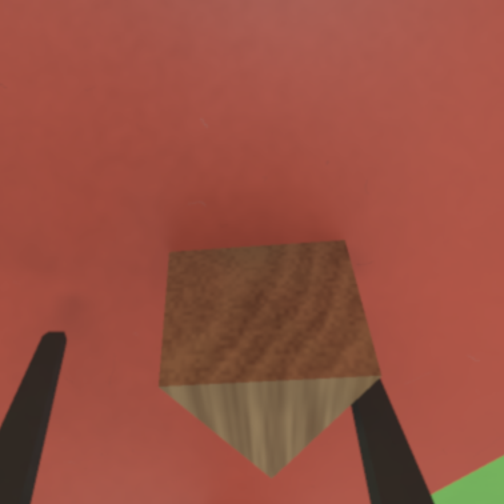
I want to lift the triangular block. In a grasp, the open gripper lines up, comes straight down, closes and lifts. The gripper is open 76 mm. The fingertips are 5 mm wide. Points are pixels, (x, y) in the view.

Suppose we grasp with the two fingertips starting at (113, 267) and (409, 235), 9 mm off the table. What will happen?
The fingers miss it, and close on air.
